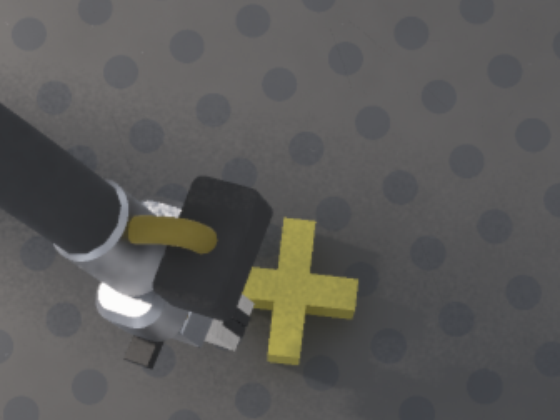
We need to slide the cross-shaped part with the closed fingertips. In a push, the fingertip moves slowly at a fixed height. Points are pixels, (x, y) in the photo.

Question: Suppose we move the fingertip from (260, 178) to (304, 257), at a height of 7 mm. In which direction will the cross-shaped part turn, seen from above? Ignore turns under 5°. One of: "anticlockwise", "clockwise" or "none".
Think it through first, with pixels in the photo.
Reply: In the photo, it goes mostly down.
The center of mass is at (291, 292).
The push's line passes right of the center of mass.
Pushing down, right of the center of mass, turns it clockwise.
Answer: clockwise
